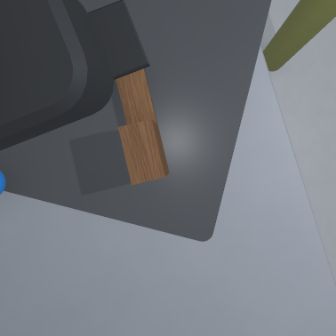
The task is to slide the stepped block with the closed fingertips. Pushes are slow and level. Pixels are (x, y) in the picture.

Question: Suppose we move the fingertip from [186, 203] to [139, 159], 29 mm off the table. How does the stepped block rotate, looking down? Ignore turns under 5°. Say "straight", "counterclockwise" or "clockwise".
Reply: clockwise
